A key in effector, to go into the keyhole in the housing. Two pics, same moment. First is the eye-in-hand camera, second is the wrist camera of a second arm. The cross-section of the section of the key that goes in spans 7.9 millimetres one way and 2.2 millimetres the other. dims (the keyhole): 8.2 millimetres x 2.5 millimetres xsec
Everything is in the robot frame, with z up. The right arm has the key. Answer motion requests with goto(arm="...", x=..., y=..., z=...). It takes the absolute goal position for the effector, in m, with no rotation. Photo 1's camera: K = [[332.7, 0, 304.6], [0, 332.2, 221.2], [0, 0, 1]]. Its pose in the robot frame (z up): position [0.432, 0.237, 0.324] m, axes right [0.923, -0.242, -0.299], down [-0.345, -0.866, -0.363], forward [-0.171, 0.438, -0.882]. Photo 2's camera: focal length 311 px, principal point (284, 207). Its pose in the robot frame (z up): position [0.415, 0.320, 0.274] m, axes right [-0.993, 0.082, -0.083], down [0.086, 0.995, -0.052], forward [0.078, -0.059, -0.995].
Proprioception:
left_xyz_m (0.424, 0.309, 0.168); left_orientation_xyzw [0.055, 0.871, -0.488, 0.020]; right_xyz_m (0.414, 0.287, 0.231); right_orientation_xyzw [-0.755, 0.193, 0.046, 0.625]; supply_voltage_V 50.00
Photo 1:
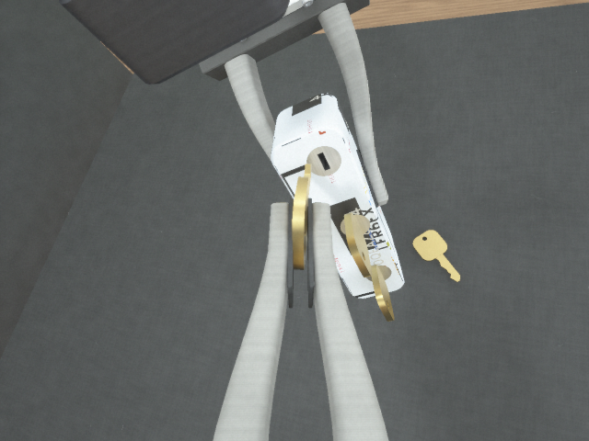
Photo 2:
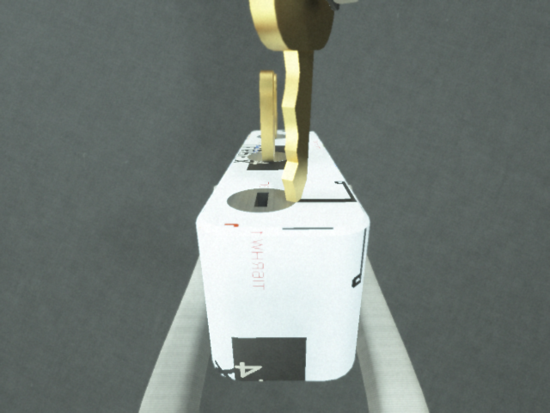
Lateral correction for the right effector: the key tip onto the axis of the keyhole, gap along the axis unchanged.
goto(arm="right", x=0.420, y=0.286, z=0.231)

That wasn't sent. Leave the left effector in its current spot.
goto(arm="left", x=0.424, y=0.309, z=0.168)
